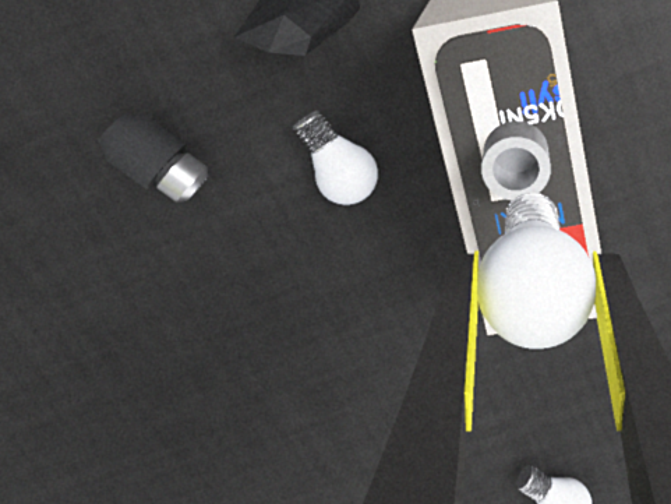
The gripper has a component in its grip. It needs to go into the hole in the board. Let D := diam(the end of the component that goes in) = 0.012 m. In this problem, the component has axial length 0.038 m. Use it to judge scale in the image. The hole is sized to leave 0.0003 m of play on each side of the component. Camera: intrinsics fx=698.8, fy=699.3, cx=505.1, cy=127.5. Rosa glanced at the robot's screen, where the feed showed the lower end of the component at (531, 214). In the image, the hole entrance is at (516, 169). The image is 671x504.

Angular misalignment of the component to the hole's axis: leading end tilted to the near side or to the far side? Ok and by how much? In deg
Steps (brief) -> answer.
If it were straight, the component would be seen about 27° from end-on
It's seen about 32° from end-on
Its back end leans 32 - 27 = 5° to the far side, so its leading end points to the near side
Final answer: near side, 5°
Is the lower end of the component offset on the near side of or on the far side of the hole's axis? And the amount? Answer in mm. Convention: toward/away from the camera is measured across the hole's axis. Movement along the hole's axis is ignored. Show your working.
Leading end at (531, 214), hole at (516, 169)
Gap along the axis ≈ 29.3 mm
Pushed straight in, it lands at (528, 163)
Its miss has a component of 5.7 px to the near side
Scale that way ≈ 3.44 px/mm
Offset = 5.7 / 3.44 = 1.7 mm
Final answer: near side, 1.7 mm
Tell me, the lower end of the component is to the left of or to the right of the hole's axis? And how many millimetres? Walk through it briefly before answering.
Leading end at (531, 214), hole at (516, 169)
Gap along the axis ≈ 29.3 mm
Pushed straight in, it lands at (528, 163)
Its miss has a component of 12.5 px right
Scale that way ≈ 3.74 px/mm
Offset = 12.5 / 3.74 = 3.3 mm
Final answer: right, 3.3 mm
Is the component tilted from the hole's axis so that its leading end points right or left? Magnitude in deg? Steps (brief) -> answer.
Leading end at (531, 214)
30 mm back along its center line: (536, 298)
If it were straight, that would be at (536, 288)
The difference has a component of 0.4 px right
At about 5.33 px/mm, that's 0.4 / 5.33 = 0.1 mm
Its back end leans asin(0.1 / 30) = 0° that way
Final answer: 0°
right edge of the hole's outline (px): (539, 168)
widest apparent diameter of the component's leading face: 51 px
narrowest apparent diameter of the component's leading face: 43 px
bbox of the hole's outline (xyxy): [492, 147, 539, 190]
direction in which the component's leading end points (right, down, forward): [0.00, -0.42, 0.91]
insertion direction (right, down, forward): [0.01, -0.35, 0.94]
